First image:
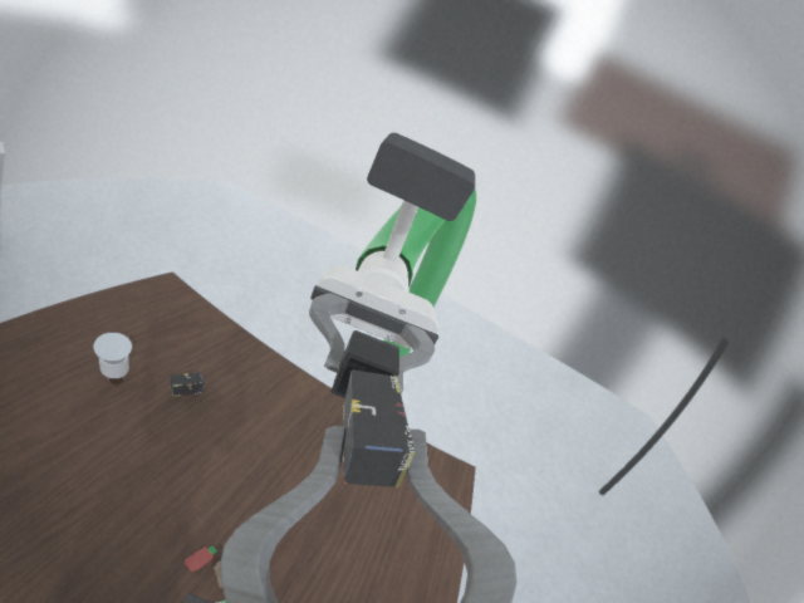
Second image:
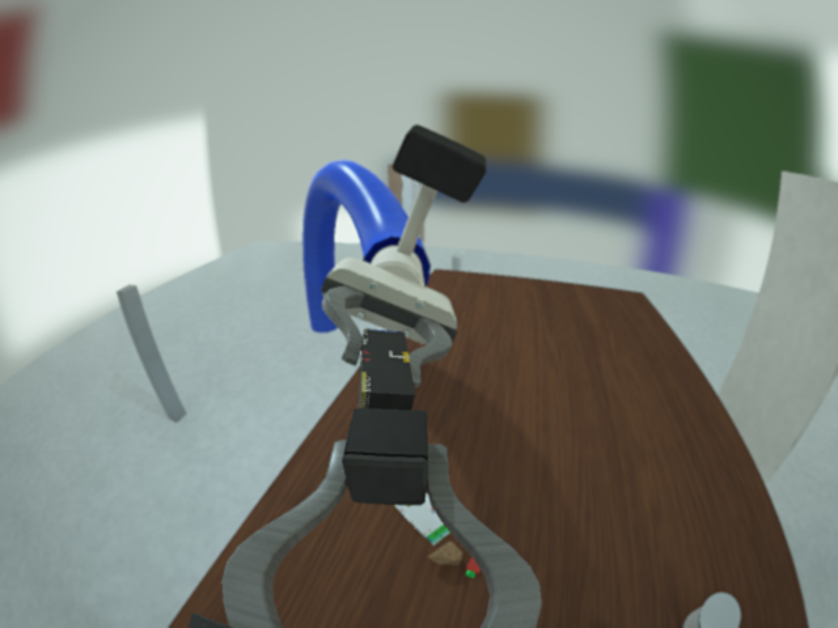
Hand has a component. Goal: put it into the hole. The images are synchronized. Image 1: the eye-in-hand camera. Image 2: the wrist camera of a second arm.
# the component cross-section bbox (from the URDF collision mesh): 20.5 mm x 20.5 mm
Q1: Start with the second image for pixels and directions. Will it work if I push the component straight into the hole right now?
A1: Not yet. Swing the component's tail end 8° right, pivoting on its tip. Twist it 8° clockwise, as seen from its tail end. Shift the component 3.0 mm right and 2.6 mm farther from the camera. Then slide it straight in.
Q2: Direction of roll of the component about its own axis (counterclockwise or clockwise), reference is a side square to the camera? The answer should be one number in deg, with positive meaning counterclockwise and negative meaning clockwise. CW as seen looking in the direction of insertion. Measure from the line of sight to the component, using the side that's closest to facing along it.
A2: 9
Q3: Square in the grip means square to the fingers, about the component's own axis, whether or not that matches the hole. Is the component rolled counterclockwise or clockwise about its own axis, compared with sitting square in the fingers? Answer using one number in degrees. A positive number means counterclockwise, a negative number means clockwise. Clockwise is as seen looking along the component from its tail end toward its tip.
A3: -14
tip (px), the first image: x=369, y=391
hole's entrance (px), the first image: x=364, y=383
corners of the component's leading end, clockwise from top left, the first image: x=351, y=369, x=397, y=376, x=386, y=410, x=343, y=405
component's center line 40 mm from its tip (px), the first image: x=376, y=457
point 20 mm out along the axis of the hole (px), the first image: x=359, y=409
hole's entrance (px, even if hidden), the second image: x=391, y=433
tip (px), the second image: x=385, y=411
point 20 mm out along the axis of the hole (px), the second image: x=394, y=399
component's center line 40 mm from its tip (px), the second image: x=382, y=353
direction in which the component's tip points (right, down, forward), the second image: [0.12, 0.49, -0.86]
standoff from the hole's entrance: 9.0 mm
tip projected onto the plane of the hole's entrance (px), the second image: x=383, y=428
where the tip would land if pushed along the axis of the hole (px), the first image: x=371, y=380
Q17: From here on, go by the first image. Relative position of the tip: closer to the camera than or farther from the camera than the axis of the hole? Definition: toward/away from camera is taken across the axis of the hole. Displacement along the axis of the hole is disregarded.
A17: closer
